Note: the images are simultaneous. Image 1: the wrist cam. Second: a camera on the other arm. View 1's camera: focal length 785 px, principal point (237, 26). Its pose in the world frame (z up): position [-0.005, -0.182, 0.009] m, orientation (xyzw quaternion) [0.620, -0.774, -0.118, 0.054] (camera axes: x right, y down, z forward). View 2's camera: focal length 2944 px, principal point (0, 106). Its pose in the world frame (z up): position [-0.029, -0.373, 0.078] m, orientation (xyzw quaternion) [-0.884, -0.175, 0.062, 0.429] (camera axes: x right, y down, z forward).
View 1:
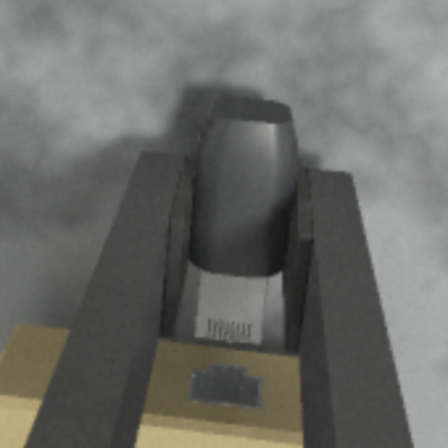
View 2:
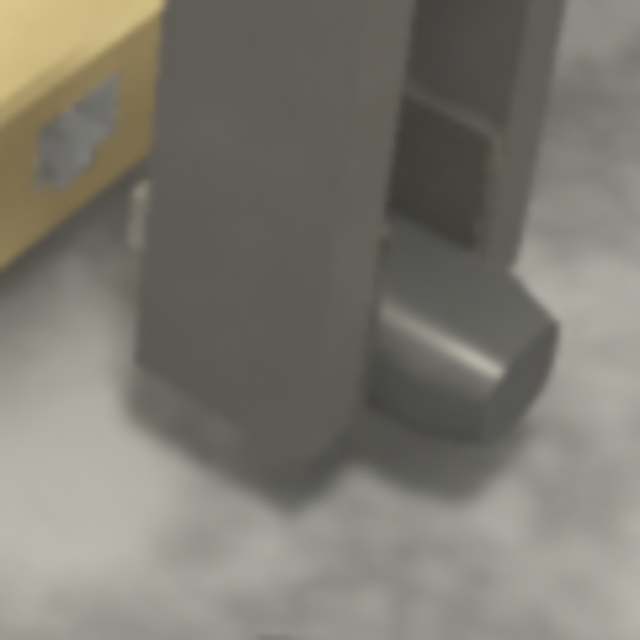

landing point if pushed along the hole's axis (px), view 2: (79, 142)
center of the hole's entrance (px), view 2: (76, 131)
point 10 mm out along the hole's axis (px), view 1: (230, 340)
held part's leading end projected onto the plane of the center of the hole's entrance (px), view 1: (223, 380)
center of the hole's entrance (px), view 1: (225, 388)
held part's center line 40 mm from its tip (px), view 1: (250, 122)
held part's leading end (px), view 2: (163, 189)
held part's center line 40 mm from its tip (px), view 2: (501, 374)
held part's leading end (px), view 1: (228, 329)
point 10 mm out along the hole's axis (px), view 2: (154, 173)

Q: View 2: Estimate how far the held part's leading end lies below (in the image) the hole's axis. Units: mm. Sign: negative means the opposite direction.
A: 0.9
